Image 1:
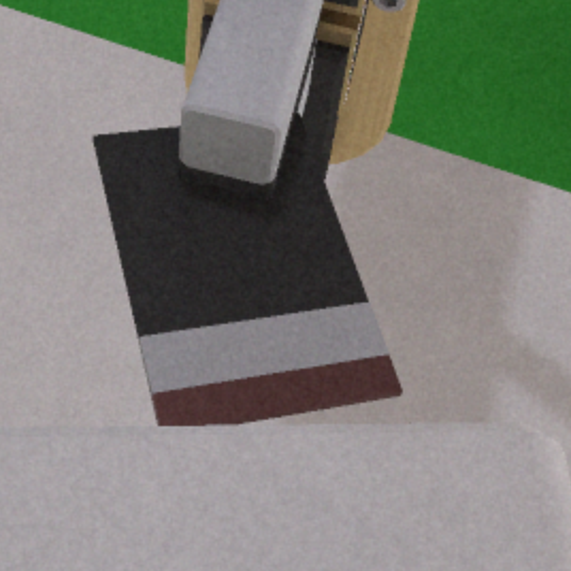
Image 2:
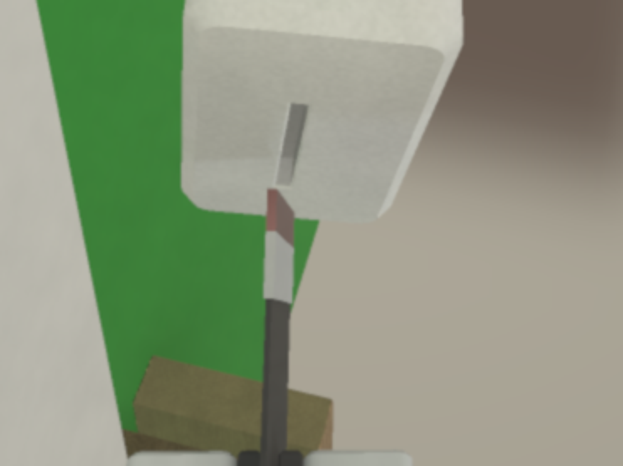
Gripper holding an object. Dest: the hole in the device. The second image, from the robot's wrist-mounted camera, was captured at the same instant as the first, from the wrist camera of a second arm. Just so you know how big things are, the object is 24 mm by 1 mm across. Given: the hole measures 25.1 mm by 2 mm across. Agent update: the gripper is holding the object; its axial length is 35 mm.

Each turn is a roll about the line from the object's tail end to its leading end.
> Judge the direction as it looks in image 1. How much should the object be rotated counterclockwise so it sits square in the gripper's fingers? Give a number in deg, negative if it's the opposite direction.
5
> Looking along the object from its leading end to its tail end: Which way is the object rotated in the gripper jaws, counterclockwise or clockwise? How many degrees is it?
5 degrees clockwise
